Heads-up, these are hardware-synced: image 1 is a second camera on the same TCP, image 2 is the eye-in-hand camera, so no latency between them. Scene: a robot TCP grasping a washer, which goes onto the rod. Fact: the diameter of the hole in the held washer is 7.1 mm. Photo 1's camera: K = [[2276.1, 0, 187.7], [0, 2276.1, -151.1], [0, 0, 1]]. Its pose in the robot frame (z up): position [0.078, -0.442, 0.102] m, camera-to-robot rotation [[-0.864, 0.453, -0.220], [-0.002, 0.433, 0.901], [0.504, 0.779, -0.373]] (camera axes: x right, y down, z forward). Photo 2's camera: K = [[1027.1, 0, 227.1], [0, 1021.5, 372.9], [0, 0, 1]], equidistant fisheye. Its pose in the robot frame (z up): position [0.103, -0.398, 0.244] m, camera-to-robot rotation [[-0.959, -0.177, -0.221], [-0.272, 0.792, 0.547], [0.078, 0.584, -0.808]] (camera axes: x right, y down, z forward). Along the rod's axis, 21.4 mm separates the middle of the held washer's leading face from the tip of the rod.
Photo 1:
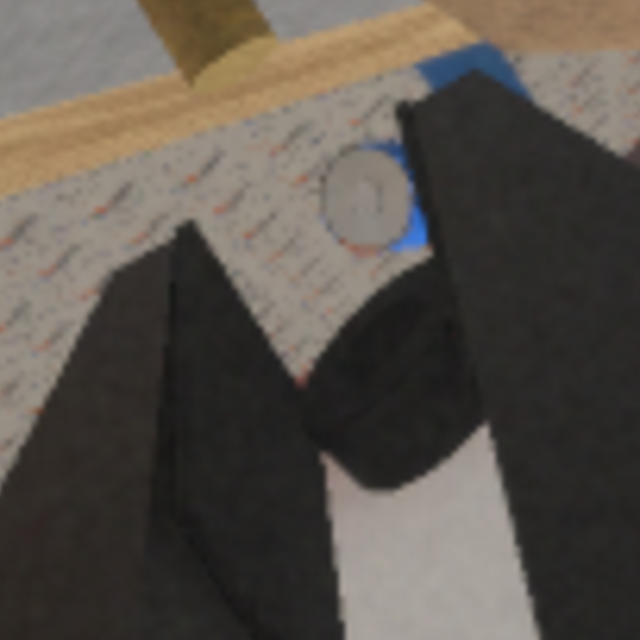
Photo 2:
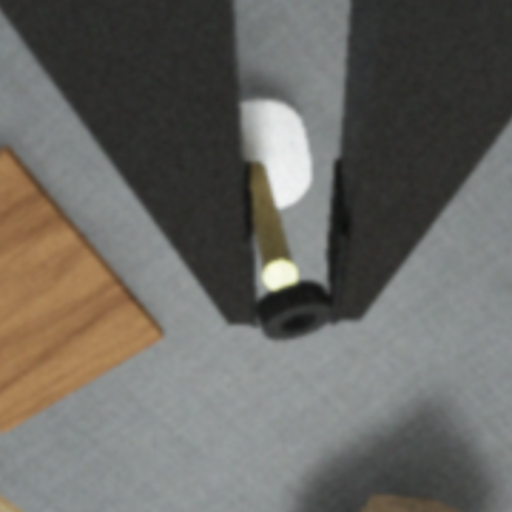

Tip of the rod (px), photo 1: [235, 65]
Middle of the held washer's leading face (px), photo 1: [379, 339]
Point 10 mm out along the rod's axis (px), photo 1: [314, 191]
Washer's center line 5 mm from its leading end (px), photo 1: [436, 396]
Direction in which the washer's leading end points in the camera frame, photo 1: [-0.70, -0.70, -0.14]
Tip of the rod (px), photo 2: [280, 275]
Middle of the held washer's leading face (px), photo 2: [290, 298]
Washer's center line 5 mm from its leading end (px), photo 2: [297, 321]
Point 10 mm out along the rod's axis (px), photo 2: [286, 300]
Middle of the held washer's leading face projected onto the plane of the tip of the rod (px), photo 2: [277, 244]
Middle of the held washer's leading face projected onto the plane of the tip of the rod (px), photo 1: [197, 48]
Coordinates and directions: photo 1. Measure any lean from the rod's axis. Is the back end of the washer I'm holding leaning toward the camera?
No.
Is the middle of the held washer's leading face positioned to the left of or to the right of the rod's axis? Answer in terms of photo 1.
Left
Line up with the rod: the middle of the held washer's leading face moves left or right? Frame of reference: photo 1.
Right
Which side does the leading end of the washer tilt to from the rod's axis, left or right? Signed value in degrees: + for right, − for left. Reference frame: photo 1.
-13
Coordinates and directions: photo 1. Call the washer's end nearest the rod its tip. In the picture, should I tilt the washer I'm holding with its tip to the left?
No
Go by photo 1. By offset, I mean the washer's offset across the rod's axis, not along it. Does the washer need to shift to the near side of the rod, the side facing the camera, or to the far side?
far
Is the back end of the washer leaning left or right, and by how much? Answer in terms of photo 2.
Right, 4°
